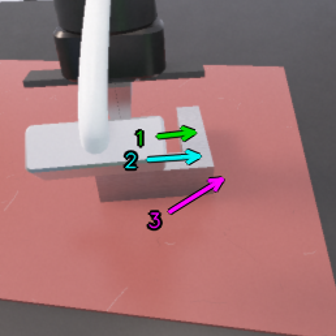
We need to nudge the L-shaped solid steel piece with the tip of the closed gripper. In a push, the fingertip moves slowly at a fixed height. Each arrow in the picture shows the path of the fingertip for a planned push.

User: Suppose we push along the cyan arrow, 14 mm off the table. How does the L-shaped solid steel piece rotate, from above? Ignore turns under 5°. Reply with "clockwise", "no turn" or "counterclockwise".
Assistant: no turn
